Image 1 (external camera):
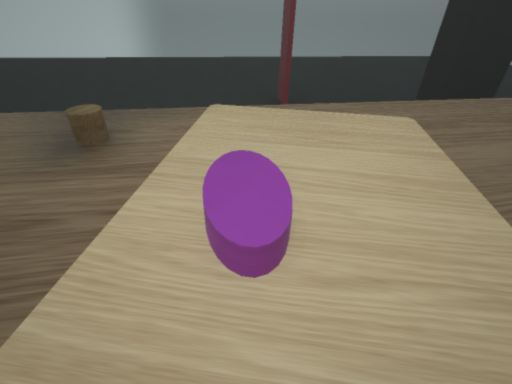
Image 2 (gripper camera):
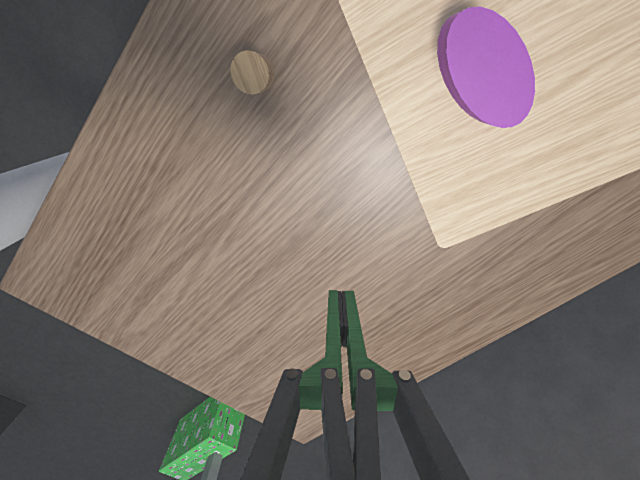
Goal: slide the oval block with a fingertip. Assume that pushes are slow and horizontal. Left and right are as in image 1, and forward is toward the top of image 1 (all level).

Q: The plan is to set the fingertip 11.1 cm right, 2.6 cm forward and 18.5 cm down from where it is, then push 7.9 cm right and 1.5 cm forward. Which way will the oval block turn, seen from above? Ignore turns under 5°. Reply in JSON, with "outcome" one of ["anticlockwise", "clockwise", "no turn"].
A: {"outcome": "clockwise"}
